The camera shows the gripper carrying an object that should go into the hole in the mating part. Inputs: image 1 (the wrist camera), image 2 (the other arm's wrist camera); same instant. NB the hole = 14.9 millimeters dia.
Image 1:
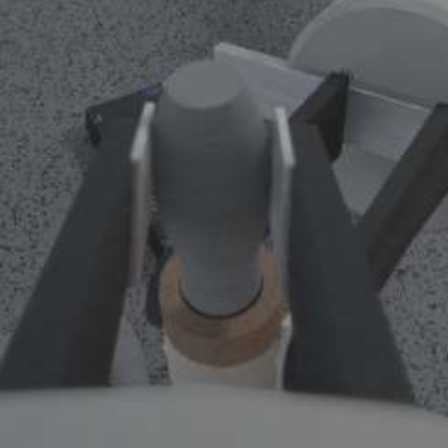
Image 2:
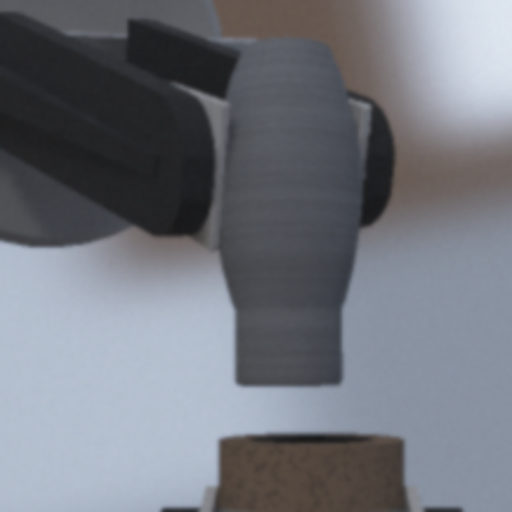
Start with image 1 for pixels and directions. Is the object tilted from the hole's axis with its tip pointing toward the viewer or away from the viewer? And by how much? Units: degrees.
0.2° away

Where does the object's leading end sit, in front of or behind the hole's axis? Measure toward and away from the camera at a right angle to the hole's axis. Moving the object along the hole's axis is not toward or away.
In front

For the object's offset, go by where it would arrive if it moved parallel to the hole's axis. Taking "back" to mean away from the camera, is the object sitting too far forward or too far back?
too far forward
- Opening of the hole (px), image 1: [221, 282]
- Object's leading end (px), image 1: [221, 282]
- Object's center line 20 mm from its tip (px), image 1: [214, 202]
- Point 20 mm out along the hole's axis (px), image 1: [214, 207]
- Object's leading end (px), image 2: [288, 385]
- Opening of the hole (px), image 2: [311, 438]
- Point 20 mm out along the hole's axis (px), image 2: [310, 284]
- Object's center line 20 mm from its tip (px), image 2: [287, 237]
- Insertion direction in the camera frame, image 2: [0.00, 1.00, -0.08]
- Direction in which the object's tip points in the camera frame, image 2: [0.01, 1.00, -0.09]
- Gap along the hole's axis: 7 mm
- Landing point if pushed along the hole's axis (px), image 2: [288, 436]
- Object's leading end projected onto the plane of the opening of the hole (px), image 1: [223, 306]
